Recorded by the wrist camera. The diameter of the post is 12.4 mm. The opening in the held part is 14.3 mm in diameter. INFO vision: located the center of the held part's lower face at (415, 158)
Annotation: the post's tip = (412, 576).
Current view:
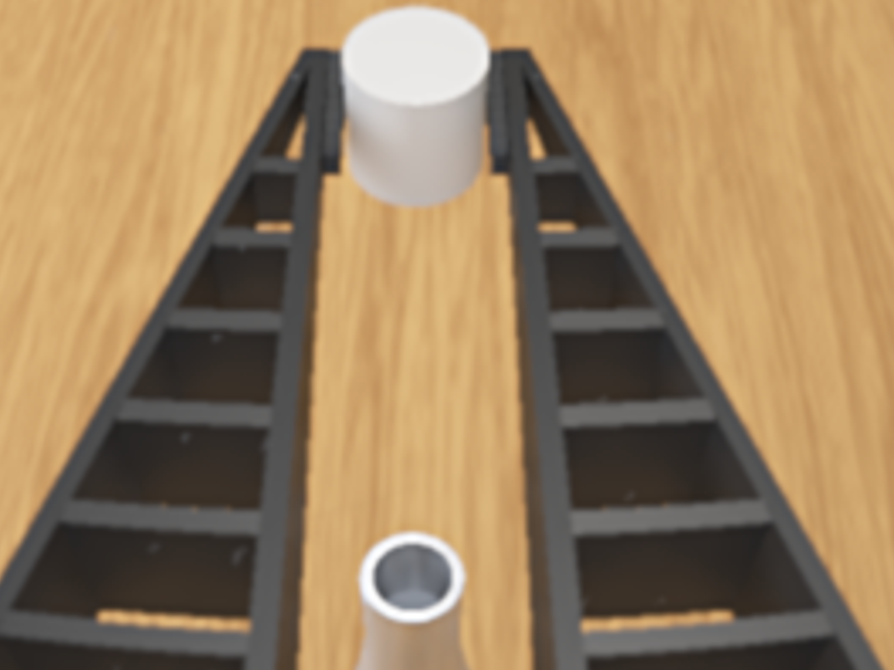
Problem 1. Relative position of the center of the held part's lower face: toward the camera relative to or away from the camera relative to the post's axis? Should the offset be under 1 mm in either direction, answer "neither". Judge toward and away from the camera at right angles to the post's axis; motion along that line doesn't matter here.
Away
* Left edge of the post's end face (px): (361, 576)
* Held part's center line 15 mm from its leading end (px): (415, 72)
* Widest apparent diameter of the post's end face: 103 px
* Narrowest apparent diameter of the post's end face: 87 px
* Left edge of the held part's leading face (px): (348, 158)
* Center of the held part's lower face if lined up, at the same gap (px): (412, 468)
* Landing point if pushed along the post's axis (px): (415, 288)
